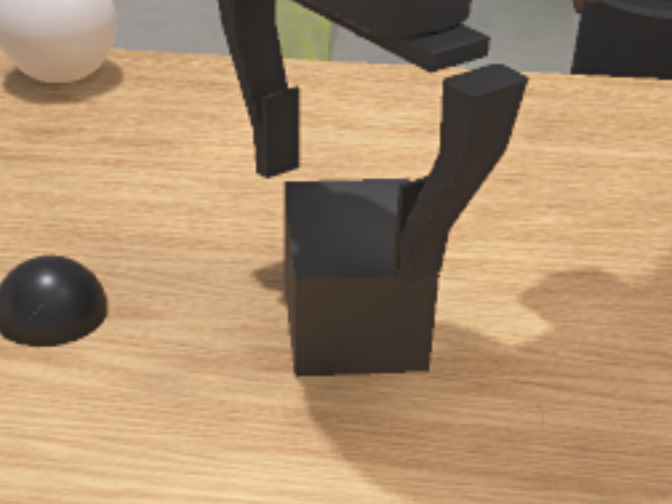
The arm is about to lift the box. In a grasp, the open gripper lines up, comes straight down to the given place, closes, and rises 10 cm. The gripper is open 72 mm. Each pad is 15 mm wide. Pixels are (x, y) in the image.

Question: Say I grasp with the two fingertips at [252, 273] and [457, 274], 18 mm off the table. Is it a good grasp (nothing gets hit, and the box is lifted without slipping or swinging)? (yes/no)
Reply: yes
